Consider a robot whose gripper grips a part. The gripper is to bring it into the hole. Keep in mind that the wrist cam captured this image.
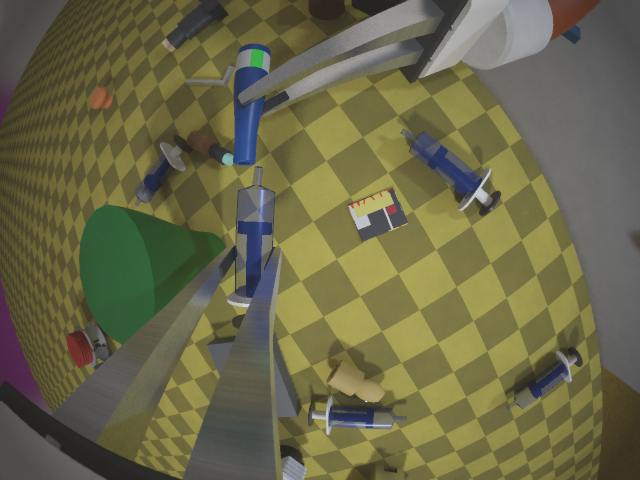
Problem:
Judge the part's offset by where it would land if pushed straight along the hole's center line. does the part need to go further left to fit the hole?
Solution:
yes
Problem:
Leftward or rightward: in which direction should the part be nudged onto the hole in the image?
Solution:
Leftward
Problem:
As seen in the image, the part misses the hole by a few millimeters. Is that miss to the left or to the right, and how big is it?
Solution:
To the right, 7.1 mm
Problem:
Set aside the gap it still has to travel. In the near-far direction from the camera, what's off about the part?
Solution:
It's too far from the camera.
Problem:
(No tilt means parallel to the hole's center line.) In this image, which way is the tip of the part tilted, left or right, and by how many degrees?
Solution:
Right, 2 degrees
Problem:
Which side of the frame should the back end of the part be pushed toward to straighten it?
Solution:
Right
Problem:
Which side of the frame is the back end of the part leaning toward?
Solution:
Left
